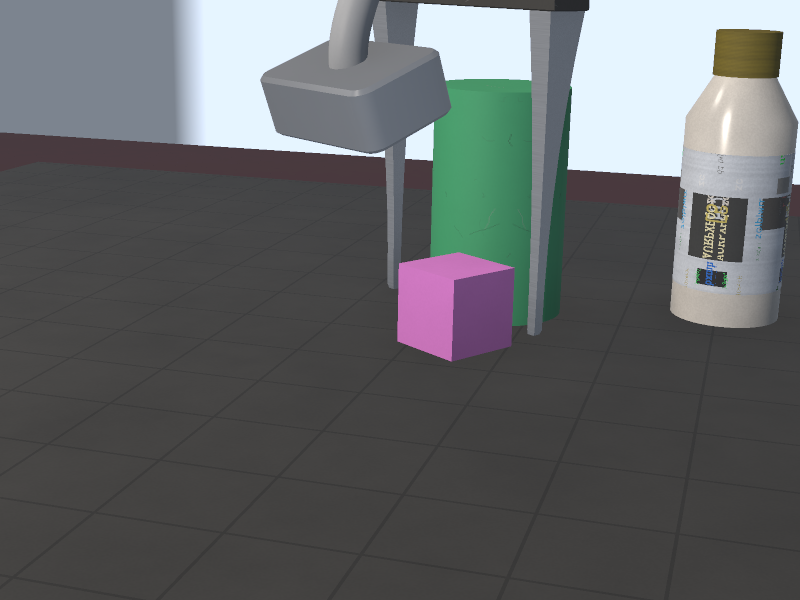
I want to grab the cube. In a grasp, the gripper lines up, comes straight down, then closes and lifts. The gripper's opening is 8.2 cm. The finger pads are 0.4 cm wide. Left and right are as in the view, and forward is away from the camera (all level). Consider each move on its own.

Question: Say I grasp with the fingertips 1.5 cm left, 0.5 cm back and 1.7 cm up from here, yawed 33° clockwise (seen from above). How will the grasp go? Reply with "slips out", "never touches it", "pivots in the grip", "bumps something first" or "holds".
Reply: slips out

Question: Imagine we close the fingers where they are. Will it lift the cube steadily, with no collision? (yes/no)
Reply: yes

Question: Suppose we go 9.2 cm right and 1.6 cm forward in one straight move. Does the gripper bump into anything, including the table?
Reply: Yes

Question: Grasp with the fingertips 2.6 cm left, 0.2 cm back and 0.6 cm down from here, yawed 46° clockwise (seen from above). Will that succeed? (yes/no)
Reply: no

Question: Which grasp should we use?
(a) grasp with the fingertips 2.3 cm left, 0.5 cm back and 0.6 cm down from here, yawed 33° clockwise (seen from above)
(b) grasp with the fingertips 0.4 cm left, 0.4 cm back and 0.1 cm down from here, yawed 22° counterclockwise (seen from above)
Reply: (b)
